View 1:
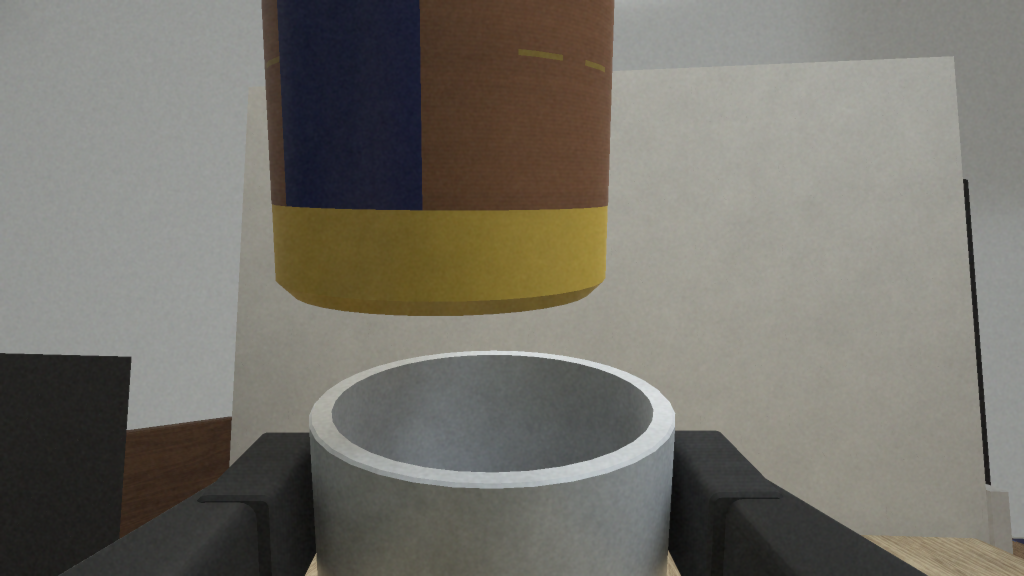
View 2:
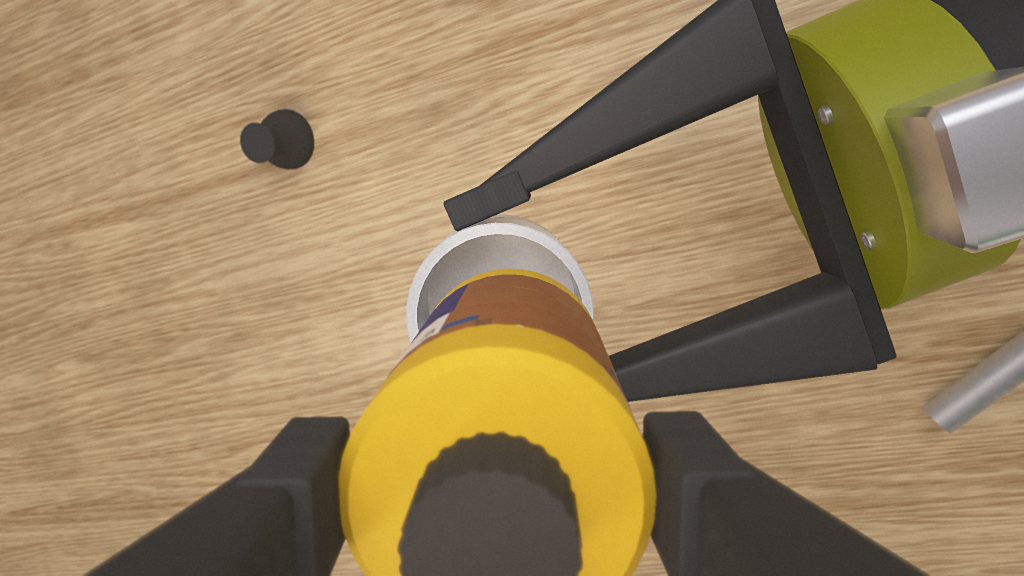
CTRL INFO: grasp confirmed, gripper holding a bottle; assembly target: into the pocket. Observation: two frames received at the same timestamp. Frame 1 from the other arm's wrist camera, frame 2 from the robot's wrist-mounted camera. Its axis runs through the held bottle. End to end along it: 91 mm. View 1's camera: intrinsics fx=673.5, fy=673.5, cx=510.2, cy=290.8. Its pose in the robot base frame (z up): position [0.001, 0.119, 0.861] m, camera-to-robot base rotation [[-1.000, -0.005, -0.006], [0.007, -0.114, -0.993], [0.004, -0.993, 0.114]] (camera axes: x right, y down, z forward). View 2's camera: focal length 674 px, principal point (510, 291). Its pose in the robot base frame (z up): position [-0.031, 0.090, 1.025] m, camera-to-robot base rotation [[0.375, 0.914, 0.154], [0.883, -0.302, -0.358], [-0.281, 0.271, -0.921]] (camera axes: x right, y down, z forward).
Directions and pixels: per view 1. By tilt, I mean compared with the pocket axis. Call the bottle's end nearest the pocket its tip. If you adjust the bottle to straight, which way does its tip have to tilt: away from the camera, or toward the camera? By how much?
Away from the camera, 2 degrees

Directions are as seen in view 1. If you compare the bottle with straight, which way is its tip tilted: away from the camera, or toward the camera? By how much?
Toward the camera, 2 degrees

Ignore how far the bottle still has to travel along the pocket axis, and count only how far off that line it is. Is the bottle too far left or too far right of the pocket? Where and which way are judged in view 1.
left

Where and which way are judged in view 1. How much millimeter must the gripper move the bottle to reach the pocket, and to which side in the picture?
7 mm to the right
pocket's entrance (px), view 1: (493, 400)
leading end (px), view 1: (444, 287)
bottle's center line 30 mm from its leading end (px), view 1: (442, 66)
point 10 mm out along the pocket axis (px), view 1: (493, 334)
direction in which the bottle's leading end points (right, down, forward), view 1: [-0.01, 0.99, 0.16]
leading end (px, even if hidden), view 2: (511, 355)
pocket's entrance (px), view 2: (500, 317)
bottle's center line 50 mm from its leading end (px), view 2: (503, 429)
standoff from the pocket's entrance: 17 mm
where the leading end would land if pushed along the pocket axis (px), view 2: (510, 339)
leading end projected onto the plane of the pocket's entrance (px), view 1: (446, 400)

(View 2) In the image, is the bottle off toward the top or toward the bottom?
Bottom

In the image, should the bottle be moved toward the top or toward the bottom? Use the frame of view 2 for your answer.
Top
